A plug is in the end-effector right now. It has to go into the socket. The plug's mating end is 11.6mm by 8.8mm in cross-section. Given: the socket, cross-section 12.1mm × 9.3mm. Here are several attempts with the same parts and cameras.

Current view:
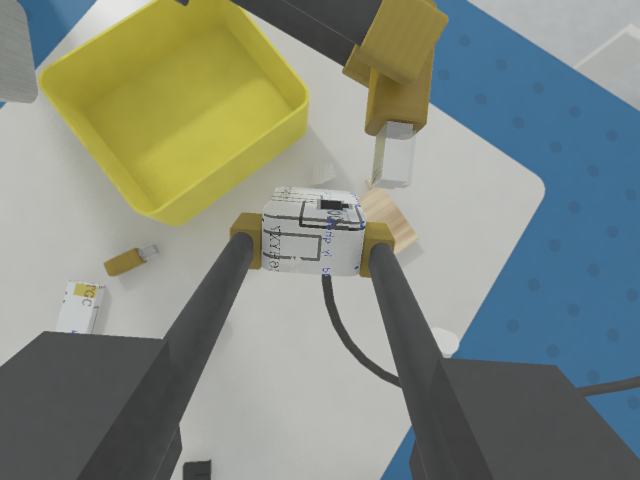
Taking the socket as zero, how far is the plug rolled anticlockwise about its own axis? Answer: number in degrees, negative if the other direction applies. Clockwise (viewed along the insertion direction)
2.7

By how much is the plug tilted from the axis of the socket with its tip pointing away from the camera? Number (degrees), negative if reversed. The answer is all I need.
-21.2

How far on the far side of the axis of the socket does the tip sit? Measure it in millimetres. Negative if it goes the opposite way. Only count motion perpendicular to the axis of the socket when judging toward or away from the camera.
-14.9
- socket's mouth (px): x=331, y=204
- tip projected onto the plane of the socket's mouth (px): x=381, y=223
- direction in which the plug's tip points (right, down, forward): [-0.11, 0.99, -0.01]

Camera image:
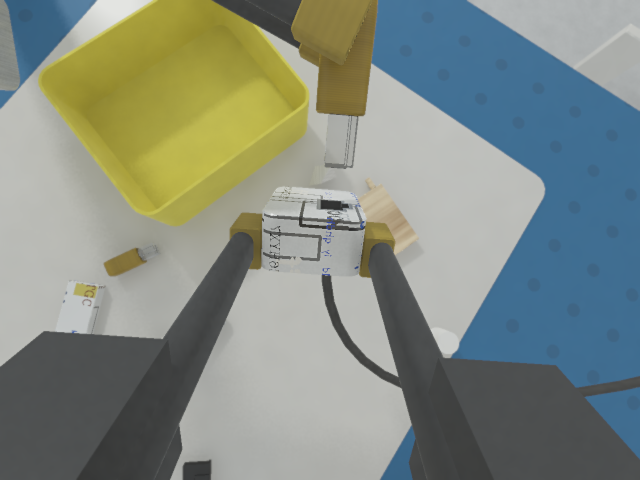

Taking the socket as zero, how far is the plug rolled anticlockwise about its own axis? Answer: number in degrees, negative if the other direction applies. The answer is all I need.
0.0

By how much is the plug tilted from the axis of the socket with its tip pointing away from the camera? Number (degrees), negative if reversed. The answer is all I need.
0.0

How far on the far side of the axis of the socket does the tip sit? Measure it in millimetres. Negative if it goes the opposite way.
0.0
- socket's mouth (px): x=331, y=204
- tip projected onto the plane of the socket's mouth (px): x=331, y=204
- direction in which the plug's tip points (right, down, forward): [-0.08, 0.93, 0.35]

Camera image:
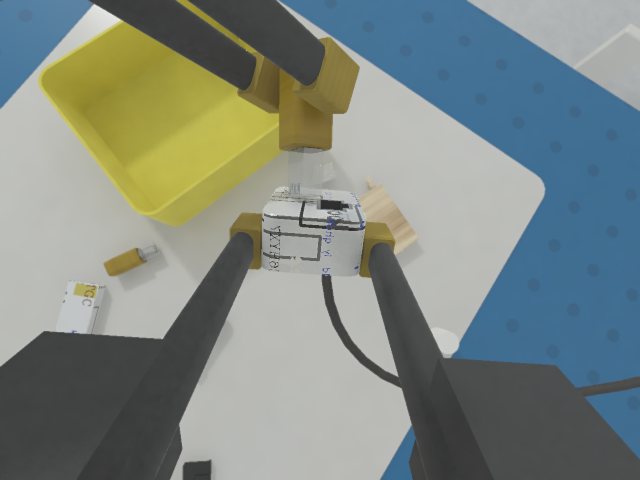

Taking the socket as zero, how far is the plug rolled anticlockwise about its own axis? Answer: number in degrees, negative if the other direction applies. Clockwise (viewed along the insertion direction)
29.0

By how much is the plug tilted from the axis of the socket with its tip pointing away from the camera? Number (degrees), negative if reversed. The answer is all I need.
-13.2

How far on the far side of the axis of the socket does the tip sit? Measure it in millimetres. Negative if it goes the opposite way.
2.0
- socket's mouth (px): x=331, y=204
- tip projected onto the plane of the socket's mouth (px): x=303, y=201
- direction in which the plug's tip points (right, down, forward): [-0.03, 0.99, 0.13]
